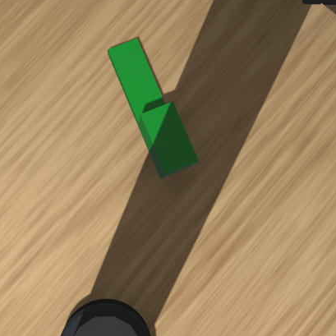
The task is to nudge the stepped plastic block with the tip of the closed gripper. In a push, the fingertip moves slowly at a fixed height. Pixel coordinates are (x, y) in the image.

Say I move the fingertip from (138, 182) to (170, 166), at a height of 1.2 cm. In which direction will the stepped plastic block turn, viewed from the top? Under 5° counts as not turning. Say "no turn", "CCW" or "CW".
CCW

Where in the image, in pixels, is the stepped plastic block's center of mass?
(158, 125)

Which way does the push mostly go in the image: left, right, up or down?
right
